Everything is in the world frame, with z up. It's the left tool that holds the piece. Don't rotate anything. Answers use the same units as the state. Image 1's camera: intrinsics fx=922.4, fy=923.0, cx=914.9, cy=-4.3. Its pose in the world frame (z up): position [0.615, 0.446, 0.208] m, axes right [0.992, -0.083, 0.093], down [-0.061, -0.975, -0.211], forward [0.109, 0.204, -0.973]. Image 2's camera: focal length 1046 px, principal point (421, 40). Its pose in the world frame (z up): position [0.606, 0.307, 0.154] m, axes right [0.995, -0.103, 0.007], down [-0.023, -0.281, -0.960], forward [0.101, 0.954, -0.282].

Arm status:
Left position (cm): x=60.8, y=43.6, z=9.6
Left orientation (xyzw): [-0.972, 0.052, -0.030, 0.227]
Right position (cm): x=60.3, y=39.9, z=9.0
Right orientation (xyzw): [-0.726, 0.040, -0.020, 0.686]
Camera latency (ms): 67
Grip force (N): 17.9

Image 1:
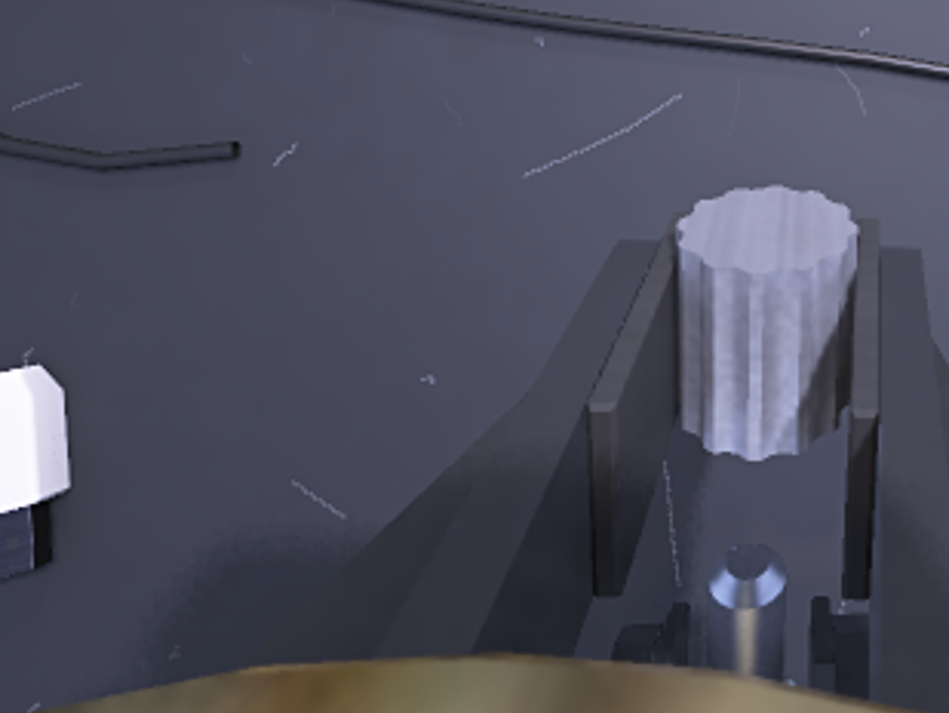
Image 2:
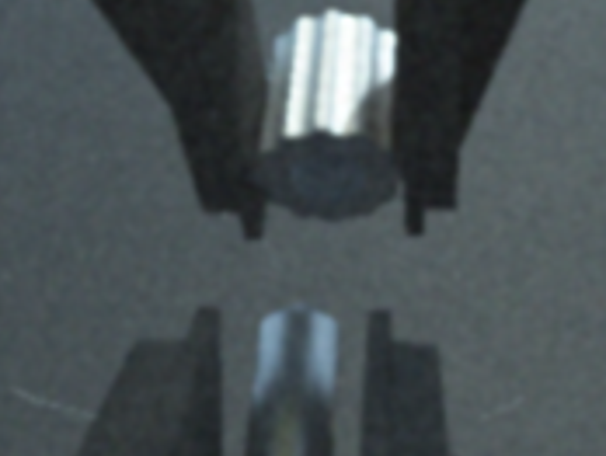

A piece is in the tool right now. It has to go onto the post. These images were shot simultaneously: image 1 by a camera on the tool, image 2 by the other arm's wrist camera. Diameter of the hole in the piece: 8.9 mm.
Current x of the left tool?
60.8
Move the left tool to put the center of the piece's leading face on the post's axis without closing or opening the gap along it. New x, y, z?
x=60.7, y=43.6, z=9.7
